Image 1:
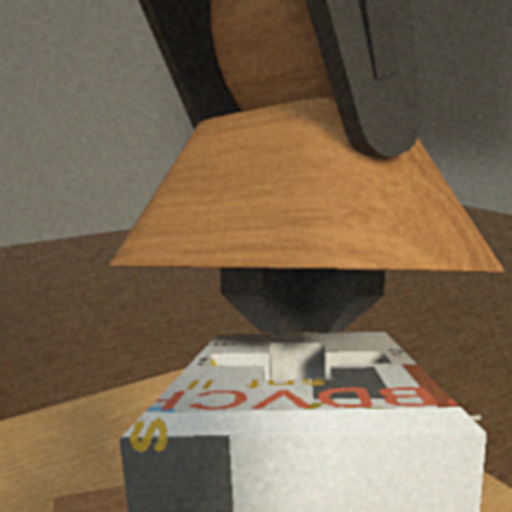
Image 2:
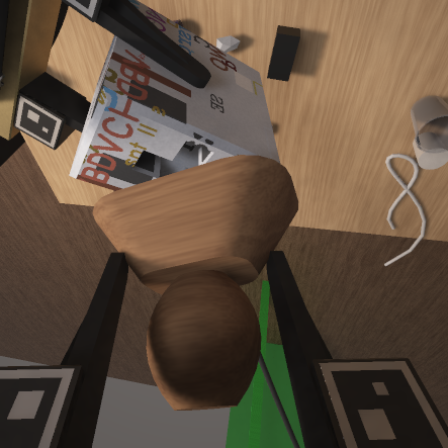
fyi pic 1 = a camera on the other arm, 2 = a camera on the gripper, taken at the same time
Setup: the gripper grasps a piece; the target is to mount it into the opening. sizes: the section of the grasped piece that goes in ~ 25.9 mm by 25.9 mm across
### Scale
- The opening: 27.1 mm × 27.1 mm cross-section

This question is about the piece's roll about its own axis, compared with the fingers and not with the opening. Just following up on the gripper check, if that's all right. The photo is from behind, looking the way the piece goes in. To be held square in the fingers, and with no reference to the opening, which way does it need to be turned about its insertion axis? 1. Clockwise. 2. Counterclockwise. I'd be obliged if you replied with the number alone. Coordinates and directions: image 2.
1

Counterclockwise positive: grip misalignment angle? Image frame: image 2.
+23°

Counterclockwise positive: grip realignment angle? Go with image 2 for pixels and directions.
-23°

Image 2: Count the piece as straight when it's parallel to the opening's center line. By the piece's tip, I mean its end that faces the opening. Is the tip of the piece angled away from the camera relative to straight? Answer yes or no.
no

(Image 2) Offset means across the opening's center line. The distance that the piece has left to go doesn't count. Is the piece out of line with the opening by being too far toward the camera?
No

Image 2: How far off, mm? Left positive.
-5.5 mm

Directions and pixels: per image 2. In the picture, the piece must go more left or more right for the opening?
More left

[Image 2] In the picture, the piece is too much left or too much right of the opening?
Too much right
